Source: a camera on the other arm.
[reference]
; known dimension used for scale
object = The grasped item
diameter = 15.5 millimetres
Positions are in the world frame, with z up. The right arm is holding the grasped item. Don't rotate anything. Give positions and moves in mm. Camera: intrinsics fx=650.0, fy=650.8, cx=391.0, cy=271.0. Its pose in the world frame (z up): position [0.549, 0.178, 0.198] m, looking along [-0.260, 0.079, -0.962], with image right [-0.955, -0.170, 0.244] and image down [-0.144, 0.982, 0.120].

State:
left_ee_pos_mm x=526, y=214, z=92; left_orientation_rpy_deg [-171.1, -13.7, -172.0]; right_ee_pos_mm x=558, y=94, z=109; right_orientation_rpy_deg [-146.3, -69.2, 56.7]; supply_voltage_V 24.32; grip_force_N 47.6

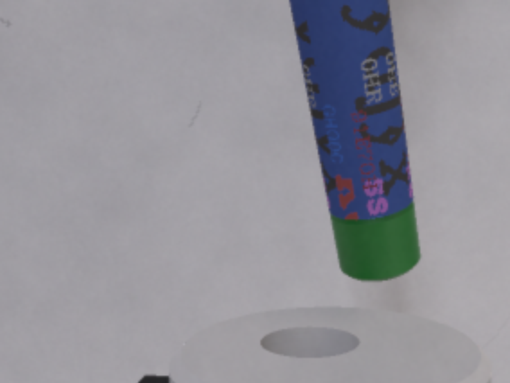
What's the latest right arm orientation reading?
[-146.3, -69.2, 56.7]
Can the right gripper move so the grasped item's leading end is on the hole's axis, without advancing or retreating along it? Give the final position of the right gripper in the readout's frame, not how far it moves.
x=572, y=97, z=122
